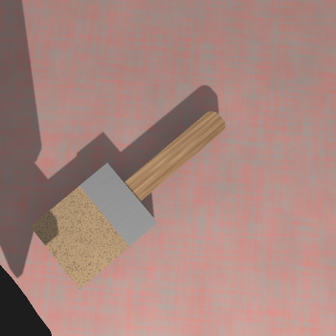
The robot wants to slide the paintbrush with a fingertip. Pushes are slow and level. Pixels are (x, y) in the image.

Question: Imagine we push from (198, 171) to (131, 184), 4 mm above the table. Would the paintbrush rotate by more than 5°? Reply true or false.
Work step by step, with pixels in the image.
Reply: In the image, it goes mostly left.
The center of mass is at (122, 199).
The push's line passes above the center of mass.
Pushing left, above the center of mass, turns it counterclockwise.
Answer: true
